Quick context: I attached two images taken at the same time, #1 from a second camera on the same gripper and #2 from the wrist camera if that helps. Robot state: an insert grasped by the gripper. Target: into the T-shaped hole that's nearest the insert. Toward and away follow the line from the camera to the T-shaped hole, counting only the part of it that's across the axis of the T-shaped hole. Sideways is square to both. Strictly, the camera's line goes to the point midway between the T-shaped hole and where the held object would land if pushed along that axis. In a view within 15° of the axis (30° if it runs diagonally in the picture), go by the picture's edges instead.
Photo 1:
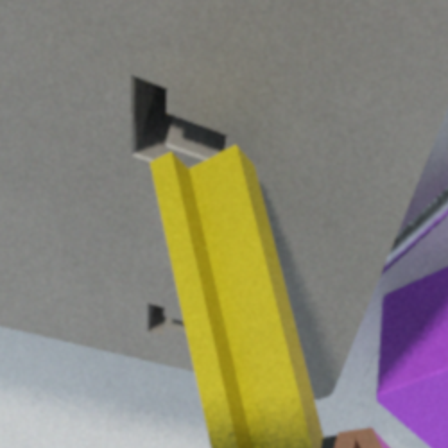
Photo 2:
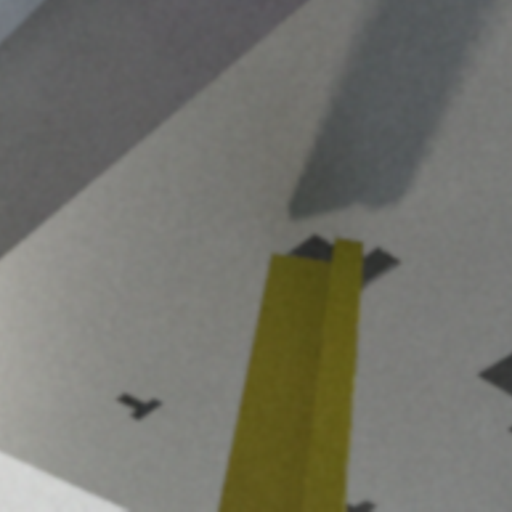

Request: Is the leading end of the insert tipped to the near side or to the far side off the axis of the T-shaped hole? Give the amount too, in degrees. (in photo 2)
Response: Far side, 17.3°
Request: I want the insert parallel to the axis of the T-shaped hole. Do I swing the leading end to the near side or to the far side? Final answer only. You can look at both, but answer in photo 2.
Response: Near side
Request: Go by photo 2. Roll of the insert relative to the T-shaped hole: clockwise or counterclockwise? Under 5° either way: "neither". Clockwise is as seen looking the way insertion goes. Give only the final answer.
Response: Counterclockwise
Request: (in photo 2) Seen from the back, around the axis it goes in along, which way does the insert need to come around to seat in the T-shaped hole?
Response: Clockwise
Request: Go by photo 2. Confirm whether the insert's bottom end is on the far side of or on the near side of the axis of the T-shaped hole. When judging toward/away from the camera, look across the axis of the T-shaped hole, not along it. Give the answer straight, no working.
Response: Near side
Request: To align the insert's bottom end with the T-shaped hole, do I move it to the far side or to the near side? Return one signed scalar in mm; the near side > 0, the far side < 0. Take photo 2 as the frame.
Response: -3.8
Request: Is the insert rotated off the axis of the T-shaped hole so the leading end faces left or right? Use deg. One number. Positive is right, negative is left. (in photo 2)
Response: 9.3
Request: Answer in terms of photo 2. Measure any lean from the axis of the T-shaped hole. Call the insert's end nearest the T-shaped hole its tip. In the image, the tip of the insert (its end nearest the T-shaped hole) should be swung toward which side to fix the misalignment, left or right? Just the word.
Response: left
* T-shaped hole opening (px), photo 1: [180, 135]
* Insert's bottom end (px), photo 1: [211, 170]
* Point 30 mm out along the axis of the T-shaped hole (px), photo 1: [133, 305]
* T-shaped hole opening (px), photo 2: [335, 264]
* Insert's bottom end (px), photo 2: [316, 273]
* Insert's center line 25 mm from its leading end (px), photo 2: [289, 466]
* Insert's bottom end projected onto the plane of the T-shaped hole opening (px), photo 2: [313, 245]
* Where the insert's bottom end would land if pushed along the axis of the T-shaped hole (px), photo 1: [215, 153]
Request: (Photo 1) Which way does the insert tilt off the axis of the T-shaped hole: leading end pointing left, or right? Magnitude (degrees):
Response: Left, 19.5°
